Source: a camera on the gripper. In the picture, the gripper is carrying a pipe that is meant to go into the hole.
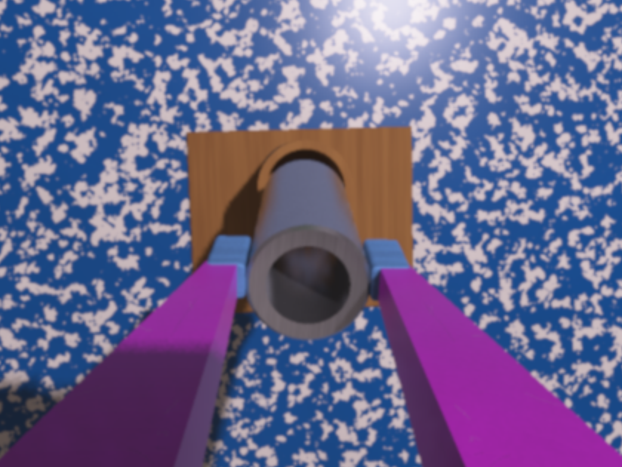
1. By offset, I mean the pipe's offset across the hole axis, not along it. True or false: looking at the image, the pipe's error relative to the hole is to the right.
False
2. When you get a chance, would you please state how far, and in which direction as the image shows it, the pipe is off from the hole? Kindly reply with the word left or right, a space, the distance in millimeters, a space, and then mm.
left 2 mm
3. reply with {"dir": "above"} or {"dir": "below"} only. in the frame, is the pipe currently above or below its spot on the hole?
{"dir": "below"}
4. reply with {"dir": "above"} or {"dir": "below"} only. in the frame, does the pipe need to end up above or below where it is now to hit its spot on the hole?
{"dir": "above"}
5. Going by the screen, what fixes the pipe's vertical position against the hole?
Bring it higher
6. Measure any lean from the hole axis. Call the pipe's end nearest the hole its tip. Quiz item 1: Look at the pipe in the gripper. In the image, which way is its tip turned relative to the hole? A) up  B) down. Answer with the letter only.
A
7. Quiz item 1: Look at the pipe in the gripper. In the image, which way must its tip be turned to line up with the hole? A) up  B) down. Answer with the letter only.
B
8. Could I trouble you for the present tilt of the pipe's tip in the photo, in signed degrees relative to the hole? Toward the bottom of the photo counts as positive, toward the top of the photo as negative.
-11°
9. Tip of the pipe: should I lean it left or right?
Left.
